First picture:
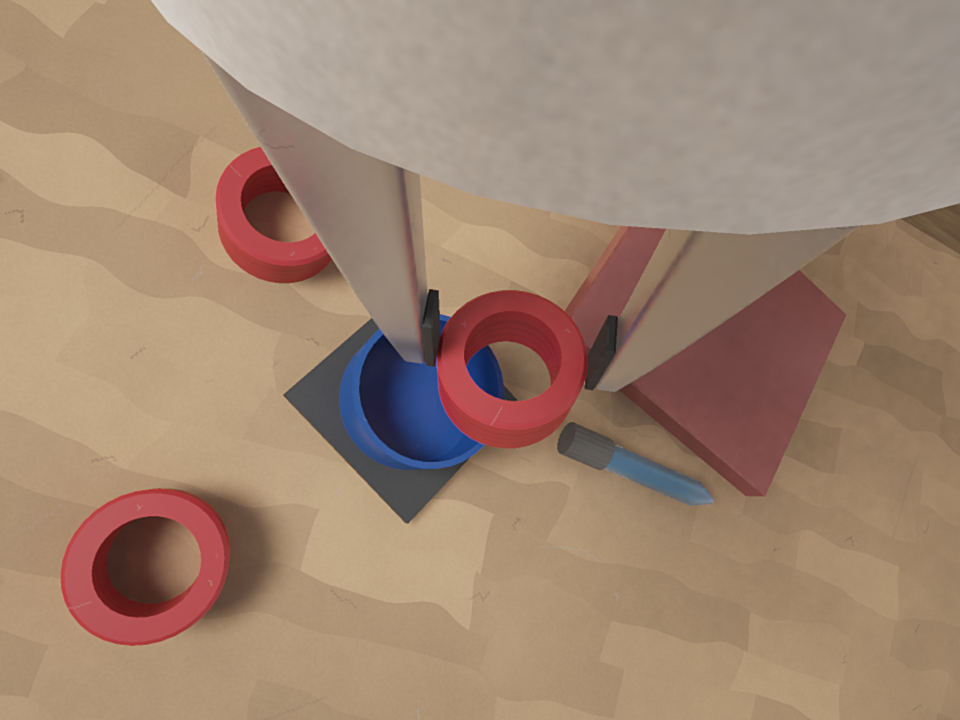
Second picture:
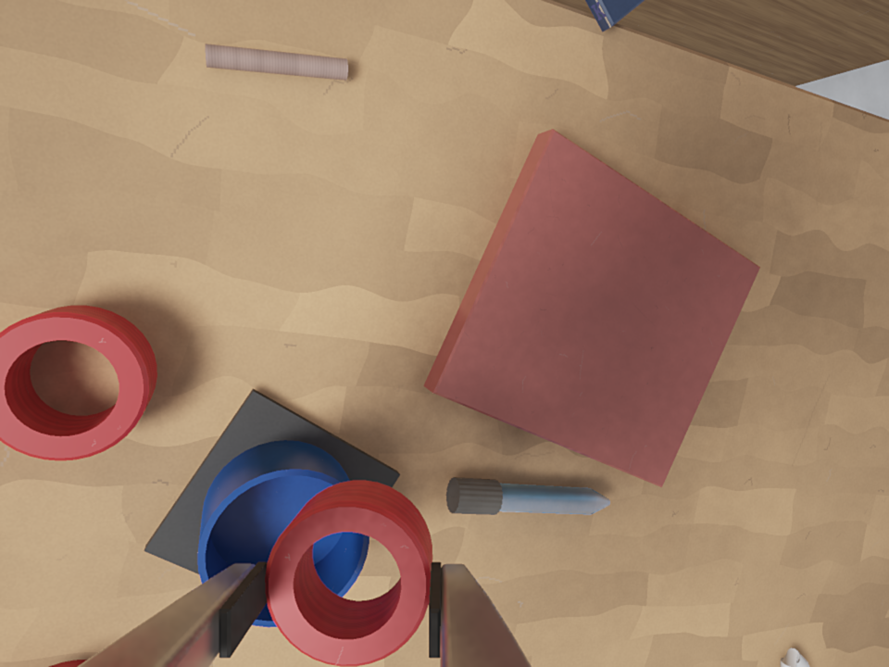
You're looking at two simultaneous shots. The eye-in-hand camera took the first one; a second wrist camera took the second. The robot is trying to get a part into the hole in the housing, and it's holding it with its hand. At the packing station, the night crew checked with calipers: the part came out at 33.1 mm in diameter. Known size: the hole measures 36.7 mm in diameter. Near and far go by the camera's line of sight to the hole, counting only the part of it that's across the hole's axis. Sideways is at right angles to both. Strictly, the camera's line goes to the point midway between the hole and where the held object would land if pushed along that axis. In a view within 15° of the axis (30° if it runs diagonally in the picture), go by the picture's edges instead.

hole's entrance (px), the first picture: [431, 388]
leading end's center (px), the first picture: [506, 381]
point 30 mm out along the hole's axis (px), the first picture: [472, 369]
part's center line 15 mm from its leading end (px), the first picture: [512, 358]
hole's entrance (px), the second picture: [287, 549]
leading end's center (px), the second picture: [359, 553]
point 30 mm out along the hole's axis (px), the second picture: [301, 625]
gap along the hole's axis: 13.2 mm
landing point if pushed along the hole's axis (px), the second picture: [348, 527]
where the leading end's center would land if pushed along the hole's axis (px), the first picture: [487, 389]
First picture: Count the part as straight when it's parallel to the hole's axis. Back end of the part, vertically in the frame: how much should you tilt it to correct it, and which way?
18°, down
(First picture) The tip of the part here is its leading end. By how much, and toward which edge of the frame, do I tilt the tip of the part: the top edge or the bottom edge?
18° toward the top edge
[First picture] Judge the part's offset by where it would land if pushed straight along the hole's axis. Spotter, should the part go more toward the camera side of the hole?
Yes
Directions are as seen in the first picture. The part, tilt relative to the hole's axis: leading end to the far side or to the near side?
far side
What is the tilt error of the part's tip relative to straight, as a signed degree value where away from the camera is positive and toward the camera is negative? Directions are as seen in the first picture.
+12°
